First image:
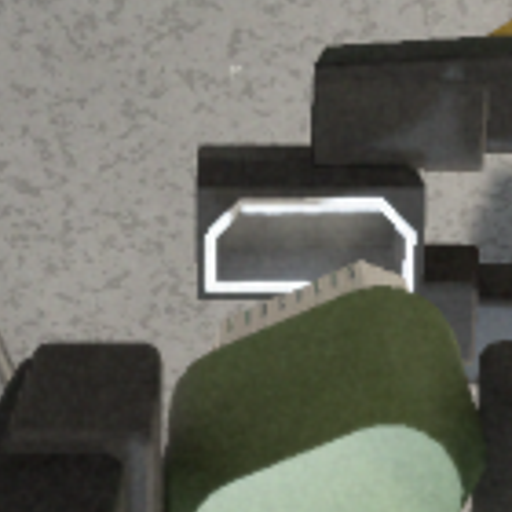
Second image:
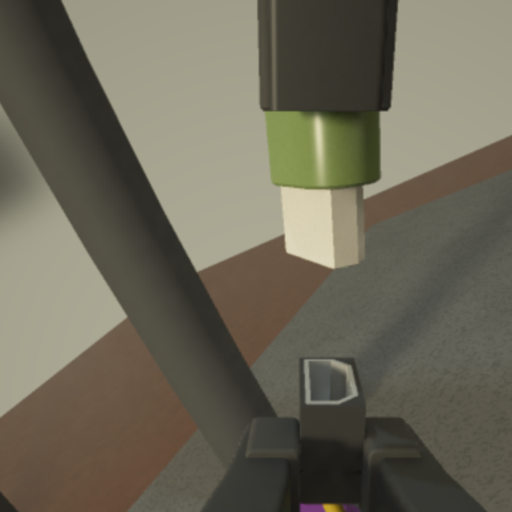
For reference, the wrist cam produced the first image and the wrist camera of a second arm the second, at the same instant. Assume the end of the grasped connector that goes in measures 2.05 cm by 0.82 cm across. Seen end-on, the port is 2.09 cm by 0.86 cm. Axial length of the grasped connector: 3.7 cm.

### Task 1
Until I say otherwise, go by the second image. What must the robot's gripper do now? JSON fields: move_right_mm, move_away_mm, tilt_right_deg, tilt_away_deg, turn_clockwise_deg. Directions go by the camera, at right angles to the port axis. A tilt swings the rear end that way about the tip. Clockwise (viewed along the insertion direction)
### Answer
{"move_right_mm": 1.1, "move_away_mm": -1.5, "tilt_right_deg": 5, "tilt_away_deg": -1, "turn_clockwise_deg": 25}
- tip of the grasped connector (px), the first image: (307, 326)
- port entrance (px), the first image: (310, 244)
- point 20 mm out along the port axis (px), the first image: (321, 299)
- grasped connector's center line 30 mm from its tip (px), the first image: (320, 476)
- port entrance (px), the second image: (329, 379)
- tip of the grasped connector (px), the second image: (327, 257)
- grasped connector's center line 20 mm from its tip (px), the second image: (321, 144)
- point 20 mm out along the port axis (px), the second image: (332, 286)
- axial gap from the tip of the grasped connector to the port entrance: 25.3 mm
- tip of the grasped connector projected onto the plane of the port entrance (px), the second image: (324, 376)
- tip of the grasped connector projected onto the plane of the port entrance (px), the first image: (295, 254)
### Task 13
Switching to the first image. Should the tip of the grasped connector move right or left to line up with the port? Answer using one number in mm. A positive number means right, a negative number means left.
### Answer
1.7
